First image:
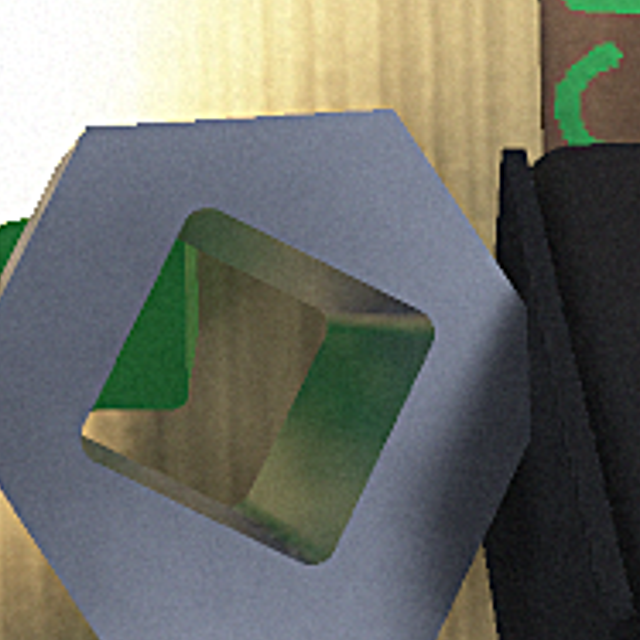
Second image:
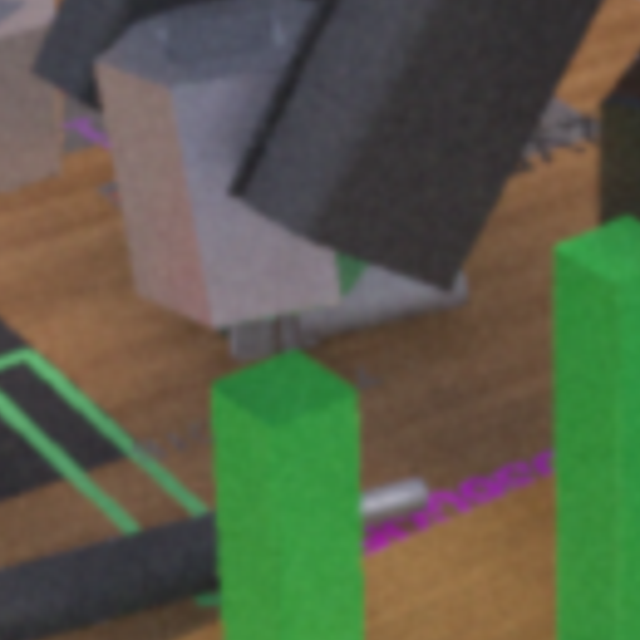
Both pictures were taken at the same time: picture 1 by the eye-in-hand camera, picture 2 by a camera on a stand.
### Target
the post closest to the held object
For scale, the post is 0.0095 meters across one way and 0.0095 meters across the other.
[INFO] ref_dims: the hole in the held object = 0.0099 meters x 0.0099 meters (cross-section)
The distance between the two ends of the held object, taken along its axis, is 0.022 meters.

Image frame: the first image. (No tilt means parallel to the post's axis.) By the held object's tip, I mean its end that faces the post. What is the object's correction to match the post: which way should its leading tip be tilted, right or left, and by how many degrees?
Right, 7 degrees
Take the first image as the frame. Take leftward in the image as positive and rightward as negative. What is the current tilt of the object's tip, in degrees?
7°
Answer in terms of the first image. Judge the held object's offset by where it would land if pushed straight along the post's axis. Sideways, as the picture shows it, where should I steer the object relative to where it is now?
Further left
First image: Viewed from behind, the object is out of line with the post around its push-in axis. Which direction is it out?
Clockwise
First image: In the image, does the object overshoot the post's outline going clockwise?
Yes.
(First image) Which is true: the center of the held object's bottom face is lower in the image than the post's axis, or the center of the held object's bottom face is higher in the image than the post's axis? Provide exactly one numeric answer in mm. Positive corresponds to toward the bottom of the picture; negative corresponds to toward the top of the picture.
2
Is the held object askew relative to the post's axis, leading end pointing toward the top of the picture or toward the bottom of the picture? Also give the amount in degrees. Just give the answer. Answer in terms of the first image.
3° down
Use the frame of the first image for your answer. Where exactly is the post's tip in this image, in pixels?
(90, 315)
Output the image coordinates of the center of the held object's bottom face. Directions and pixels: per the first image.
(190, 366)
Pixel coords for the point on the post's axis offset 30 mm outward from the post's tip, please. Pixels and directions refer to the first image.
(37, 370)
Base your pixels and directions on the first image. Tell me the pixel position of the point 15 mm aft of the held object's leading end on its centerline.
(233, 378)
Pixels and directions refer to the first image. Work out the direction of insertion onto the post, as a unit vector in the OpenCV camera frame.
[0.04, 0.02, 1.00]
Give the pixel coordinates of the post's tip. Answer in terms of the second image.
(283, 388)
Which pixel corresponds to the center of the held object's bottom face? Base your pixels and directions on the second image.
(263, 272)
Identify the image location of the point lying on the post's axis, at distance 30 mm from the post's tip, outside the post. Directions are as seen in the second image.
(270, 73)
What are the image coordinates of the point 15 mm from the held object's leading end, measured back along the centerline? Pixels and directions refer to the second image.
(235, 113)
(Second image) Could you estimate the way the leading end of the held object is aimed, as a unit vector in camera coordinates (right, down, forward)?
[0.16, 0.94, 0.31]
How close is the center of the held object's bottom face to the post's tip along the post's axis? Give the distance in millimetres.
9 mm
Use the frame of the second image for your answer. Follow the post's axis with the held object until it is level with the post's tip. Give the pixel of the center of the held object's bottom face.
(266, 357)
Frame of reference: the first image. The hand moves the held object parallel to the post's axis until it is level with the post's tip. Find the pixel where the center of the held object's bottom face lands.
(193, 350)
